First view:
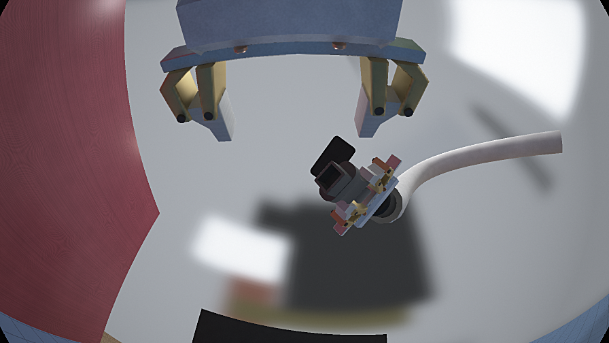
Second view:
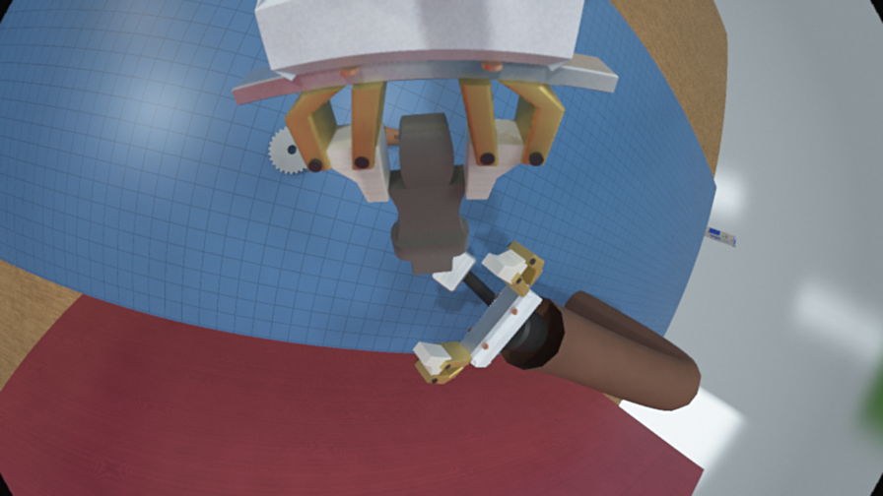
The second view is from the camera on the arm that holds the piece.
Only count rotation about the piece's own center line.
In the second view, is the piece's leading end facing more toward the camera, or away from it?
away

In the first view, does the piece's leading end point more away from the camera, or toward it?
toward

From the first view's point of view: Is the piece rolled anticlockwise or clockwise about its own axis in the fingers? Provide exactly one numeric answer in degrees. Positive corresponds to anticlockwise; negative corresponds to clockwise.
-5
